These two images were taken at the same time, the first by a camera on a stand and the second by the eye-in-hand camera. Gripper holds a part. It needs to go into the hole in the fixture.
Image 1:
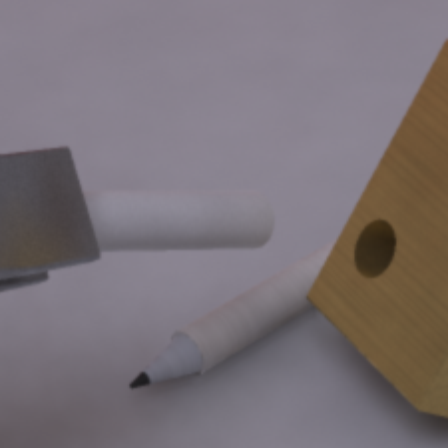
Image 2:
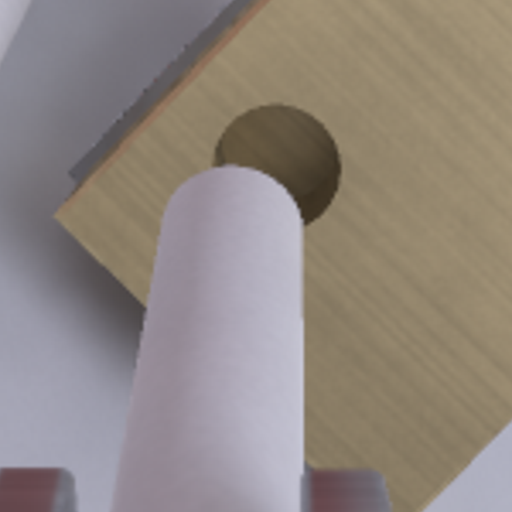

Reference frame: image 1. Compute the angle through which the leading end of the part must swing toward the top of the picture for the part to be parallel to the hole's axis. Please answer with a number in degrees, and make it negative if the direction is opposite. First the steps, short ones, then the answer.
Leading end at (254, 220)
30 mm back along its center line: (143, 220)
If it were straight, that would be at (139, 186)
The difference has a component of 32.2 px toward the bottom of the picture
At about 5.02 px/mm, that's 32.2 / 5.02 = 6.4 mm
Its back end leans asin(6.4 / 30) = 12° that way, so its leading end points toward the top of the picture
Answer: -12
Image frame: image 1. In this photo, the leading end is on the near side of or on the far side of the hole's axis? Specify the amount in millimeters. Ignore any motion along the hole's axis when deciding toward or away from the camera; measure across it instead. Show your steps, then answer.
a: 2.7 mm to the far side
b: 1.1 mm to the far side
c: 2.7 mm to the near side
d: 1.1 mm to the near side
Leading end at (254, 220), hole at (375, 248)
Gap along the axis ≈ 31.6 mm
Pushed straight in, it lands at (365, 252)
Its miss has a component of 8.1 px to the far side
Scale that way ≈ 2.99 px/mm
Offset = 8.1 / 2.99 = 2.7 mm
Answer: a
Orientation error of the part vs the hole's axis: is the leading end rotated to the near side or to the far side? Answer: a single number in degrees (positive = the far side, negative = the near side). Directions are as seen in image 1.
6
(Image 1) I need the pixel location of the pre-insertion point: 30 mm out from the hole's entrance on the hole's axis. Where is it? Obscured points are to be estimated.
(270, 217)
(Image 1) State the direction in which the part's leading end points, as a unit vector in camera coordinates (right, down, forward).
[0.61, -0.01, 0.79]
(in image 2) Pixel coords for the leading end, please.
(232, 231)
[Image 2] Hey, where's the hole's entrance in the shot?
(276, 168)
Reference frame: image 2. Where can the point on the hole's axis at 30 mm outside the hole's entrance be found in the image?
(268, 228)
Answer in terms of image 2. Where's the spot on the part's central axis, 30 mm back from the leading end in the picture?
(214, 426)
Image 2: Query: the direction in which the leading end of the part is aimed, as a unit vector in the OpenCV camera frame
[0.05, -0.25, 0.97]
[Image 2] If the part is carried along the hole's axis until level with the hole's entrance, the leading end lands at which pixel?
(246, 168)
